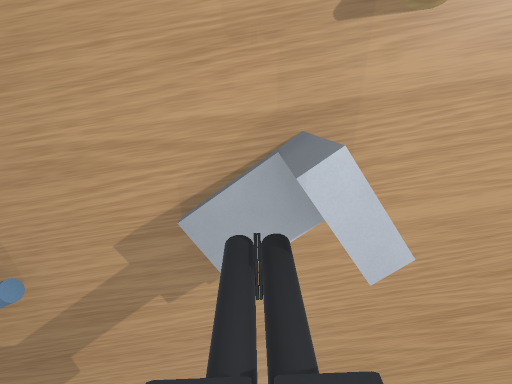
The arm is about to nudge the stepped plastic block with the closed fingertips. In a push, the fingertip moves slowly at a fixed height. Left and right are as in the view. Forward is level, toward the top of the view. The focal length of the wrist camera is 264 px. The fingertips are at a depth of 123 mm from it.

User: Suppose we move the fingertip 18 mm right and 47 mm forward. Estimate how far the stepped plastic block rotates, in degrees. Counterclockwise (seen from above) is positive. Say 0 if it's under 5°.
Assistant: -21

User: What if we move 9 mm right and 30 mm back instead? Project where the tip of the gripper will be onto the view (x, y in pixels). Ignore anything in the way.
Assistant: (276, 303)

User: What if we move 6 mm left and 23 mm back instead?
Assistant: (244, 292)
